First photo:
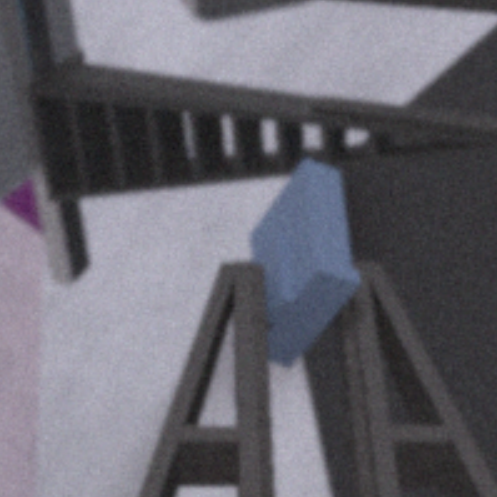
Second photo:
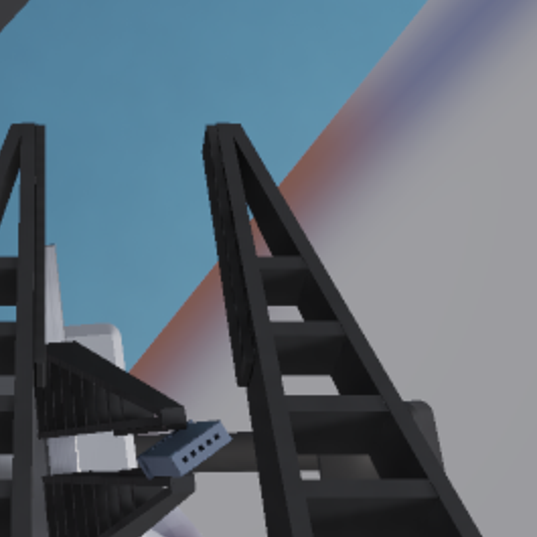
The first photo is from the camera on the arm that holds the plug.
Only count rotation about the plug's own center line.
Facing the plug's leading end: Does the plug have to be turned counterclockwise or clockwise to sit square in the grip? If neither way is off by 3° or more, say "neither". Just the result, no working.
clockwise

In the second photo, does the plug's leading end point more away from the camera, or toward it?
toward
